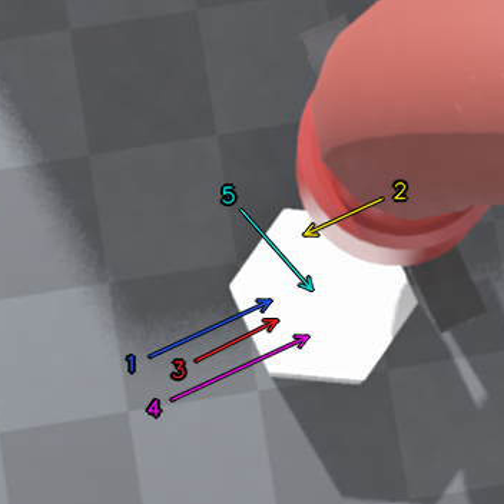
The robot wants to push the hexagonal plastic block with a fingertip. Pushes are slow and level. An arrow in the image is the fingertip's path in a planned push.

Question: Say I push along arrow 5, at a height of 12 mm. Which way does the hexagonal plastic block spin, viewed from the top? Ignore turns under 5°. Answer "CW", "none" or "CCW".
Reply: none
